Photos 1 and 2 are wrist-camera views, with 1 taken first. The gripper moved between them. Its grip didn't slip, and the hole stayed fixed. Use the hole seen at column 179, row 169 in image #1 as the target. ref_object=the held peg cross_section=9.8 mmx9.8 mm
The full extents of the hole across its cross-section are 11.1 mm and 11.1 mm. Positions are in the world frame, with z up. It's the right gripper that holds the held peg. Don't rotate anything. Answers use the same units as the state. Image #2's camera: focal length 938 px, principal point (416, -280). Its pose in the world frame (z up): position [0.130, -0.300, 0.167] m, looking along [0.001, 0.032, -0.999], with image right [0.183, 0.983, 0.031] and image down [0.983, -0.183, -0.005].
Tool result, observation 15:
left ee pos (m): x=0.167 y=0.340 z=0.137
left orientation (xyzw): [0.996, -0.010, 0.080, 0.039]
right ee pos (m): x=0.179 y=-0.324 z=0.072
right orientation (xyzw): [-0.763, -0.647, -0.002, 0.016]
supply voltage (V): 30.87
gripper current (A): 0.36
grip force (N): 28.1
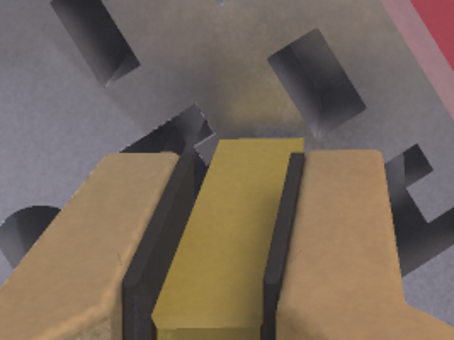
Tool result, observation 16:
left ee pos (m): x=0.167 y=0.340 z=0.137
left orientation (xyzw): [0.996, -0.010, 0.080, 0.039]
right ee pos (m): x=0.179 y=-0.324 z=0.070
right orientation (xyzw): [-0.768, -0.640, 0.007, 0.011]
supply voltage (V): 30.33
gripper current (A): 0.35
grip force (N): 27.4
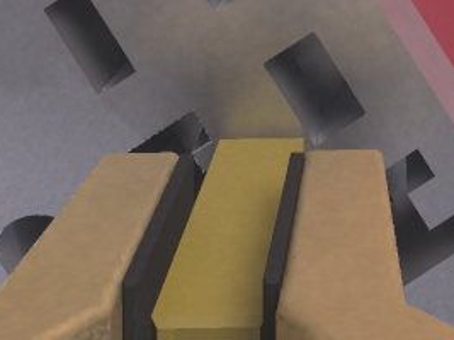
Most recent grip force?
27.4 N
